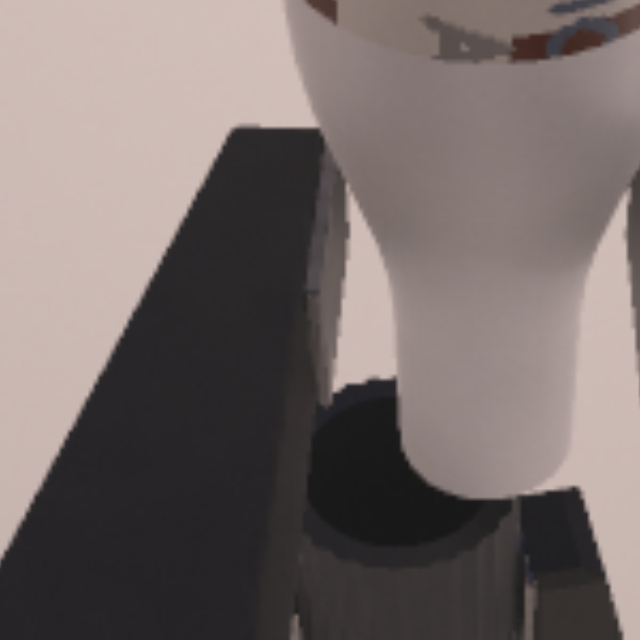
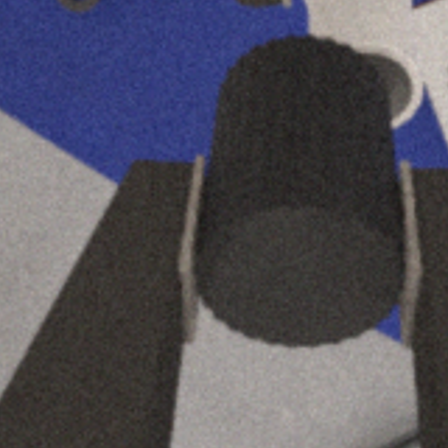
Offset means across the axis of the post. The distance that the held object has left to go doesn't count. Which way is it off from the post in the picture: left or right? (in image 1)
Left
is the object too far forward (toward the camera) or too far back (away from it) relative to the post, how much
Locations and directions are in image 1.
too far forward, 1 mm
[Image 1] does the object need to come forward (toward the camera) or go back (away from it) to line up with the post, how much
back, 1 mm
